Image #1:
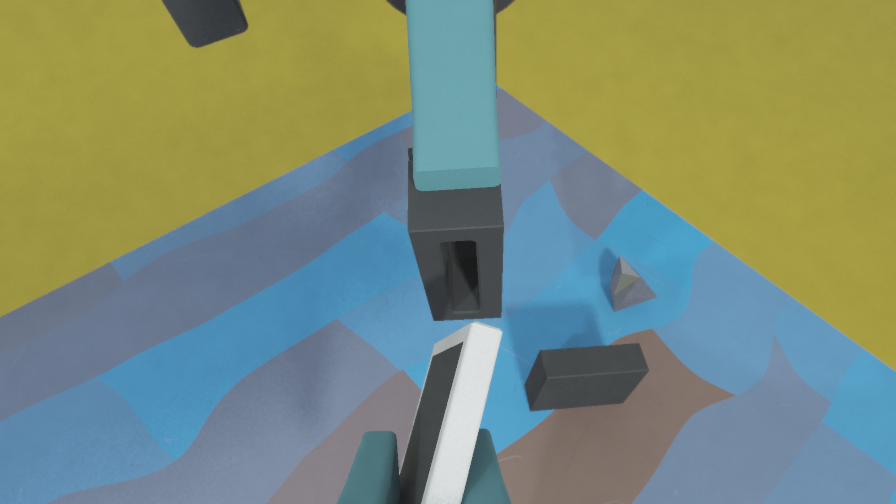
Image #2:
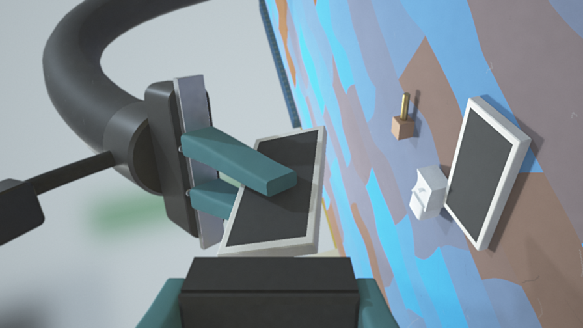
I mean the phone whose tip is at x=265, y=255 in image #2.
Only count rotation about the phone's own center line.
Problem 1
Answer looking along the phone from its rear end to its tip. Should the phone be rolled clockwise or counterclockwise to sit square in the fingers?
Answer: counterclockwise

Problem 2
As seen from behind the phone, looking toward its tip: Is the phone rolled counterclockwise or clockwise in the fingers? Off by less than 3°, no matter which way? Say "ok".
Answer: clockwise
